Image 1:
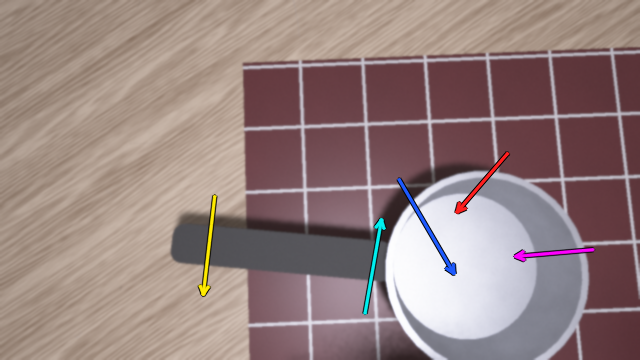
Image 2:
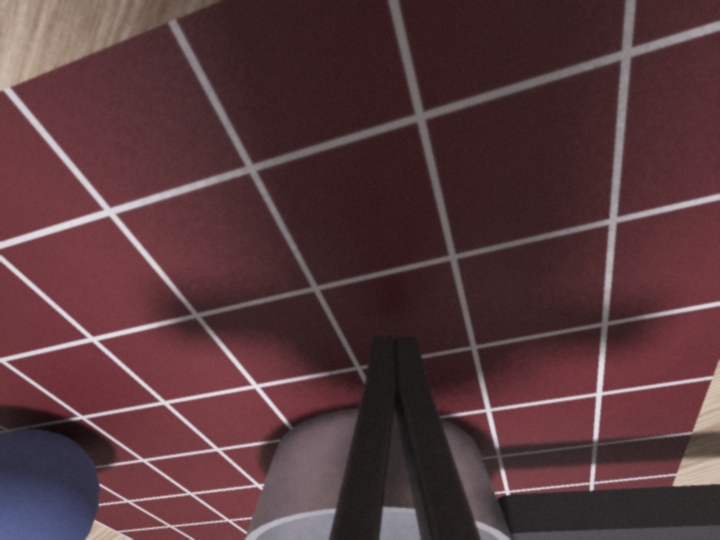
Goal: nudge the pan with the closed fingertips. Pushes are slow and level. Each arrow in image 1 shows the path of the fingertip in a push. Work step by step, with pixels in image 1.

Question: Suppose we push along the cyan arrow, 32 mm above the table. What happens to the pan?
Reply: Center of mass: (451, 265)
Path: (365, 313) to (381, 219)
Looking along the push, its line passes 49 mm left of the center of mass.
Pushing on the left turns it clockwise.
Answer: It slides, and turns clockwise by about 35° (seen from above).
